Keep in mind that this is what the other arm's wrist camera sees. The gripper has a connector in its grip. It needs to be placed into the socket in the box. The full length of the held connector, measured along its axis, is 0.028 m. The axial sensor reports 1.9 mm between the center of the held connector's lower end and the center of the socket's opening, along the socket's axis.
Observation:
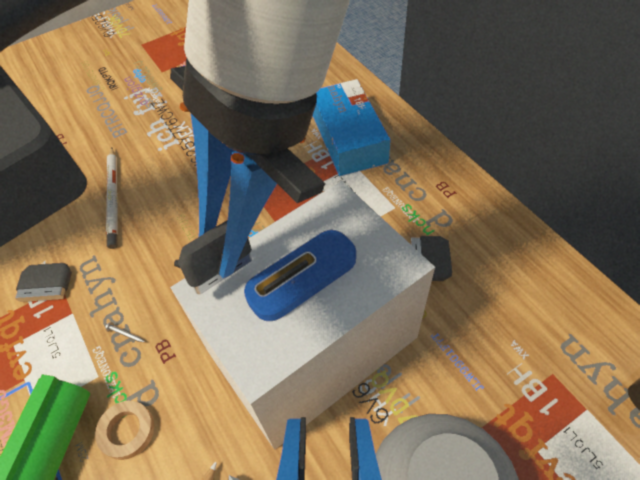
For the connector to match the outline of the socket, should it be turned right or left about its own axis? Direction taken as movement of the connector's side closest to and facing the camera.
Left
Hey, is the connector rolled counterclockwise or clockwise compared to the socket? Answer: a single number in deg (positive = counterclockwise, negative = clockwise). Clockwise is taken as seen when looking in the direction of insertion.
4
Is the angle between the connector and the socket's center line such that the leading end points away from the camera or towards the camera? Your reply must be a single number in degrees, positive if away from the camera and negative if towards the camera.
-12
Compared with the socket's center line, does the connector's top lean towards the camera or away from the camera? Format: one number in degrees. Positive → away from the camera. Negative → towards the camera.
12
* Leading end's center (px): [223, 274]
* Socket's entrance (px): [285, 273]
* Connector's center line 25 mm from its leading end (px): [211, 241]
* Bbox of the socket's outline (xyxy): [256, 253, 314, 295]
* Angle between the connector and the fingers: 23°
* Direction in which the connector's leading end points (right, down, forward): [0.12, 0.71, 0.70]
